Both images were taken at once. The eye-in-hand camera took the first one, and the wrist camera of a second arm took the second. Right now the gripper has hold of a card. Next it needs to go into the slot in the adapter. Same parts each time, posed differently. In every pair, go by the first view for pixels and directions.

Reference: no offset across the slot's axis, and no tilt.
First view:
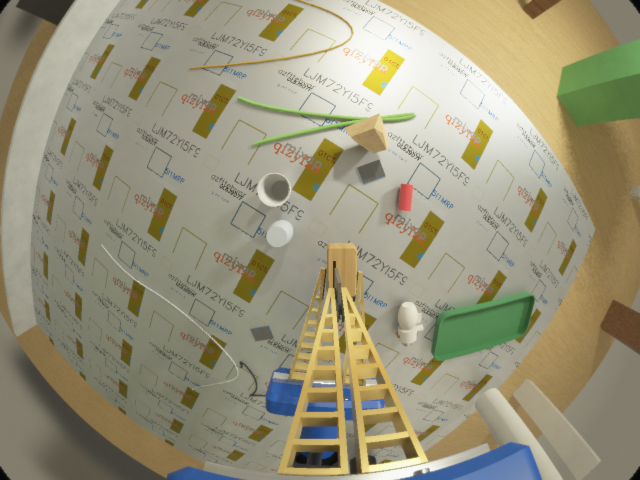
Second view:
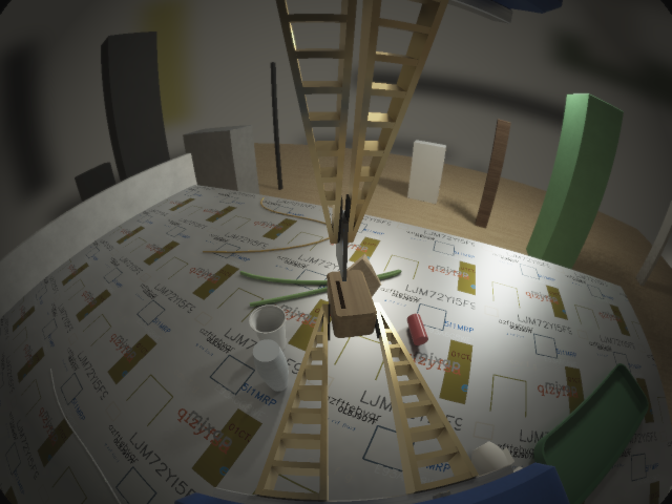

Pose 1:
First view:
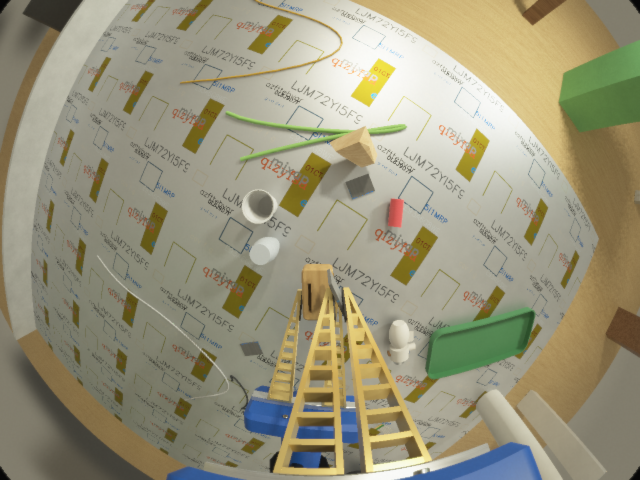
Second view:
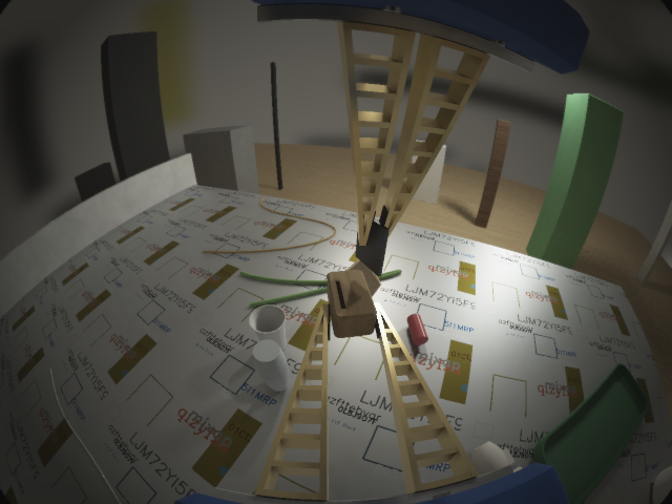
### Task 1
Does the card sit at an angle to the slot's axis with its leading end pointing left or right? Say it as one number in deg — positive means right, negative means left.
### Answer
-1
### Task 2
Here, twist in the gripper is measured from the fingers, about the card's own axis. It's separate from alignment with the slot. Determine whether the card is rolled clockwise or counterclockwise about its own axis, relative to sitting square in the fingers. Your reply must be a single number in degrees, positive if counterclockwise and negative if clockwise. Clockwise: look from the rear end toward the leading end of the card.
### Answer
+24
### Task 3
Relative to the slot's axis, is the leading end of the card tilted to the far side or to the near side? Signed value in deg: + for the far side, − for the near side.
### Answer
-2
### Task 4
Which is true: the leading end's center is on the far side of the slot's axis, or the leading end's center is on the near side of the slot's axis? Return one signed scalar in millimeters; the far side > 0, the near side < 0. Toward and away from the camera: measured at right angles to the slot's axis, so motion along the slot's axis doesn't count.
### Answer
-15
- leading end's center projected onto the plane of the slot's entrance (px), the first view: (334, 280)

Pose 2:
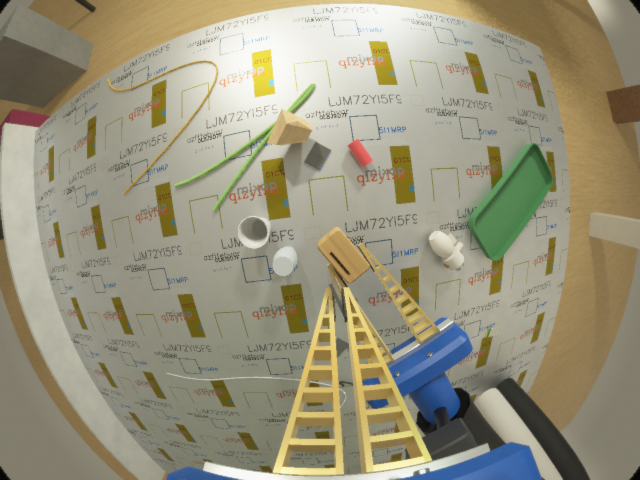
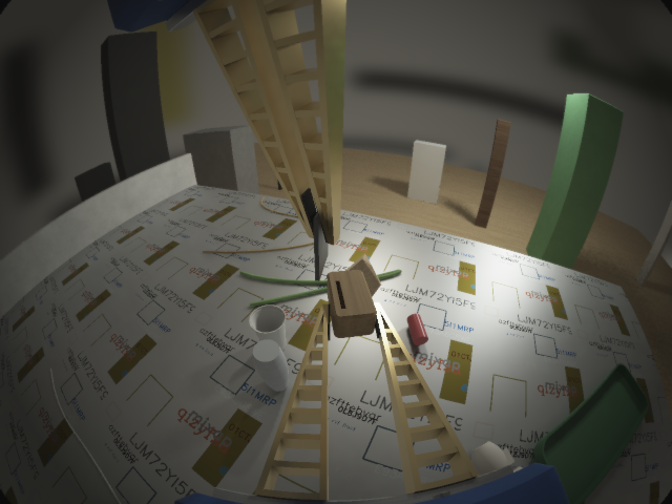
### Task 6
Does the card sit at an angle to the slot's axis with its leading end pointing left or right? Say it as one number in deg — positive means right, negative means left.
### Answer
0
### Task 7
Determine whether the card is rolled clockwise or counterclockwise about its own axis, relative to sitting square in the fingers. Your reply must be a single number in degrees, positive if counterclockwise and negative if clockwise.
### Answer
+24
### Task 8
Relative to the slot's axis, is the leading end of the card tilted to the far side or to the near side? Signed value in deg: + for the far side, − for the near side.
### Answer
+1
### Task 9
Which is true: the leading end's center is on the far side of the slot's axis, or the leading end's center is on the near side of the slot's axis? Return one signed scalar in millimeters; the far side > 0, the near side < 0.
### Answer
+8
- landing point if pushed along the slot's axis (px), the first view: (333, 275)

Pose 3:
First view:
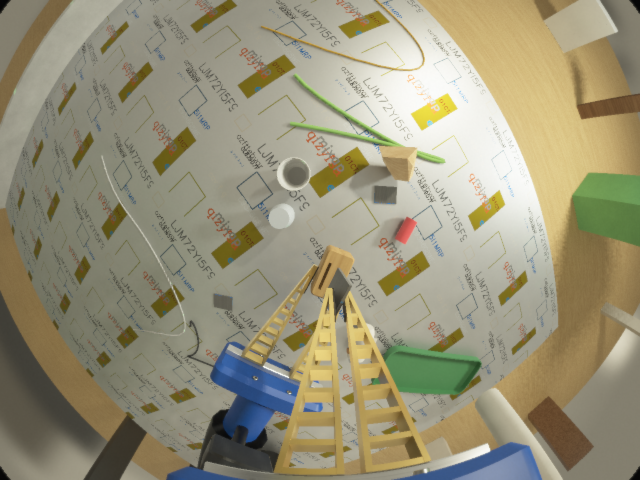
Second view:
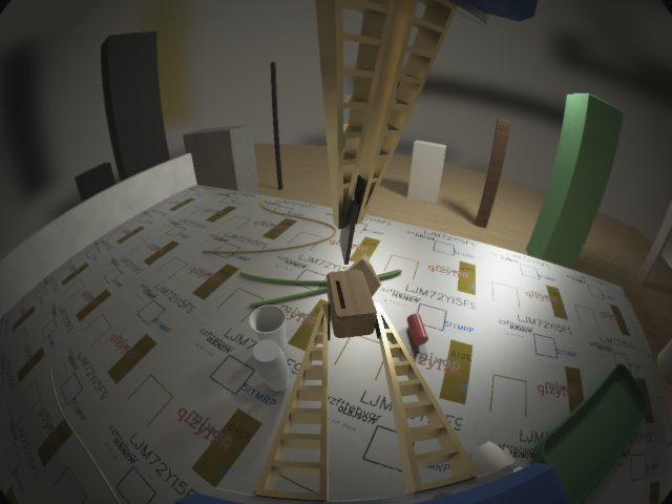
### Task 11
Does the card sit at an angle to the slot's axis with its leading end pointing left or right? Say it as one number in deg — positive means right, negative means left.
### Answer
-6
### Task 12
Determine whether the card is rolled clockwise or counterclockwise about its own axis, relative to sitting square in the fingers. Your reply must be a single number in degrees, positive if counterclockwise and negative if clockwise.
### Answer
-25
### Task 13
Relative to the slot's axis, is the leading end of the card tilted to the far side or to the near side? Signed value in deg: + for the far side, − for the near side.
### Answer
-4
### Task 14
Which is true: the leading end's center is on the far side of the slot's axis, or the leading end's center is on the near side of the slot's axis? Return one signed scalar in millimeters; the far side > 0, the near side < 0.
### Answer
-3
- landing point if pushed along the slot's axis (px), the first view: (329, 272)

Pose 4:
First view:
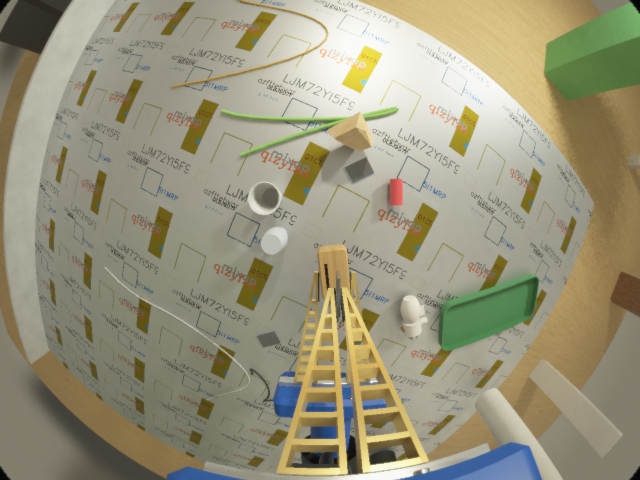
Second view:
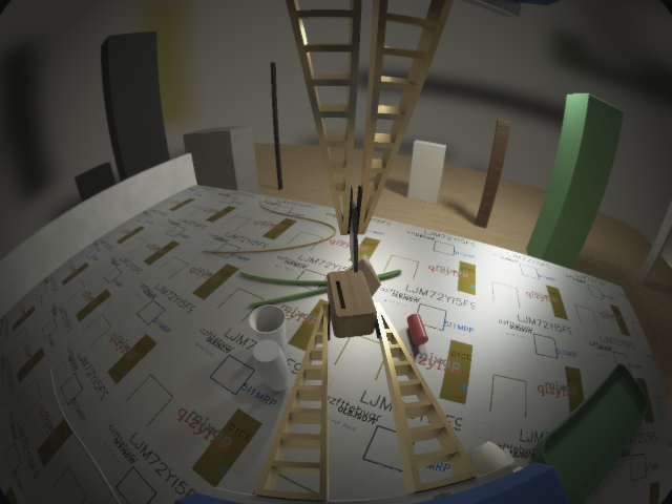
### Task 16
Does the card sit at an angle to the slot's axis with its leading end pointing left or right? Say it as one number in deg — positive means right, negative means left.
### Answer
+2
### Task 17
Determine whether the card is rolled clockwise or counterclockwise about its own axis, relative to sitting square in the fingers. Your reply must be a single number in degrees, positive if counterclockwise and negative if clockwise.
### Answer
0
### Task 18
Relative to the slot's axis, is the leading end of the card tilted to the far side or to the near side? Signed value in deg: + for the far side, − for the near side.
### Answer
+8
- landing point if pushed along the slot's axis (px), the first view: (335, 277)
